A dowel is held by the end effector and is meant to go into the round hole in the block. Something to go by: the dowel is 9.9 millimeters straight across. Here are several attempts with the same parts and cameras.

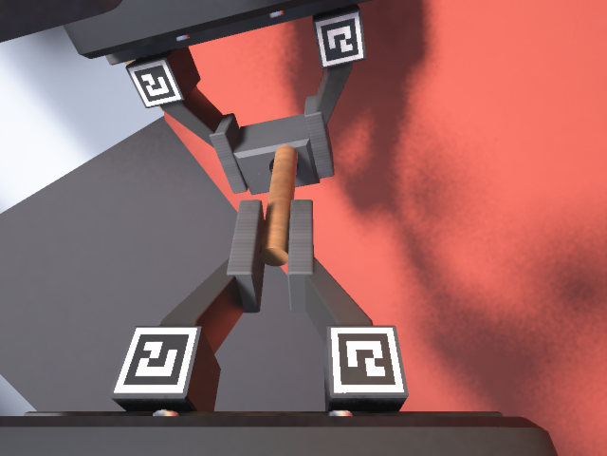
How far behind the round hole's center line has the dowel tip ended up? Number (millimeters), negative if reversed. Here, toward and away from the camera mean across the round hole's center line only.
-7.7
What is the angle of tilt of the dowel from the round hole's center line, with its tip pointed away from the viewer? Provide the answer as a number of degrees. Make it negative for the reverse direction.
-2
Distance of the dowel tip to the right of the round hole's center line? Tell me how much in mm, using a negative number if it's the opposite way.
0.2
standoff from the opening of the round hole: 0.4 mm

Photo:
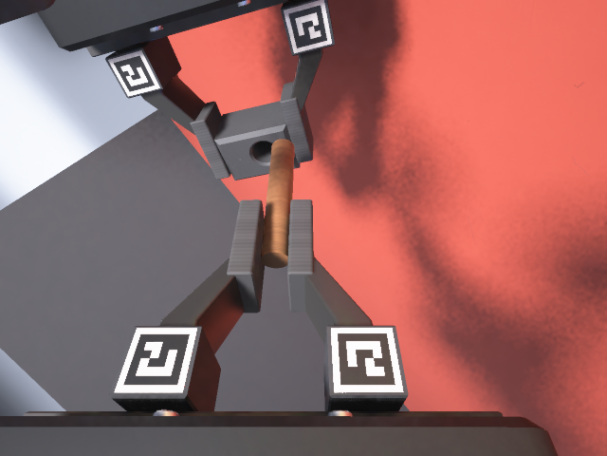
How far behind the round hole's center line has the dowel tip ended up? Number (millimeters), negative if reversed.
-11.4
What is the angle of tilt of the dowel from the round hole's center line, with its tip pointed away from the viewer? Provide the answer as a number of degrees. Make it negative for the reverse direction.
-5
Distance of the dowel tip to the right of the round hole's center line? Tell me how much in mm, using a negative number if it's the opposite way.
8.0
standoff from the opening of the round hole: 10.1 mm

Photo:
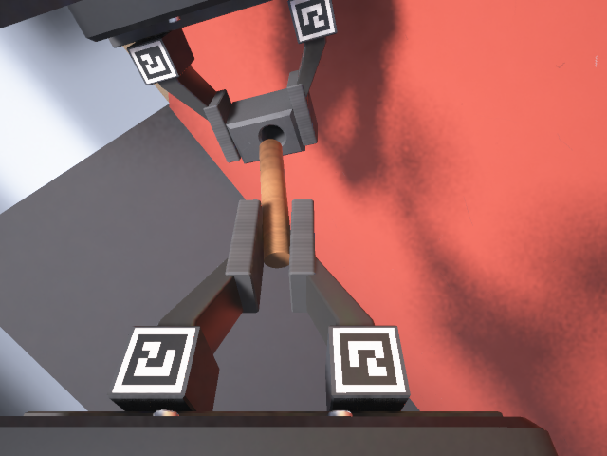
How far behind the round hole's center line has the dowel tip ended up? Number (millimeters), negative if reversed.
-11.8
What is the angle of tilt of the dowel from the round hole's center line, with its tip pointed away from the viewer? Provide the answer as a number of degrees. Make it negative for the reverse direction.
-4
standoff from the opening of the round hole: 26.6 mm
